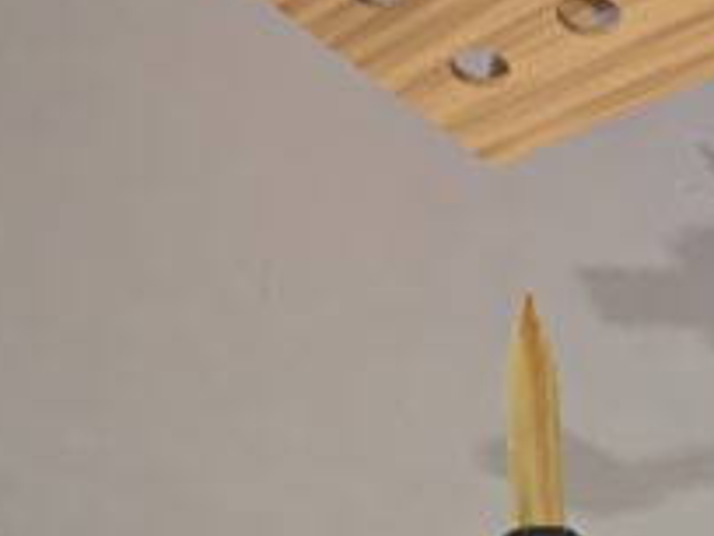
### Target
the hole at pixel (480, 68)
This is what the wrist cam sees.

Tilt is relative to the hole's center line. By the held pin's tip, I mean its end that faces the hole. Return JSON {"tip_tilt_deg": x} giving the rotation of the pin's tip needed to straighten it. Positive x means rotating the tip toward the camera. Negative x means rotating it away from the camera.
{"tip_tilt_deg": -4}
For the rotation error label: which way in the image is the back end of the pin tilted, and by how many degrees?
Right, 10°
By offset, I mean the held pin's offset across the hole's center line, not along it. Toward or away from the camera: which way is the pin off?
Away from the camera
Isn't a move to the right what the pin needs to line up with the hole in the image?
No
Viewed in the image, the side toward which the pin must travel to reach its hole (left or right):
Left
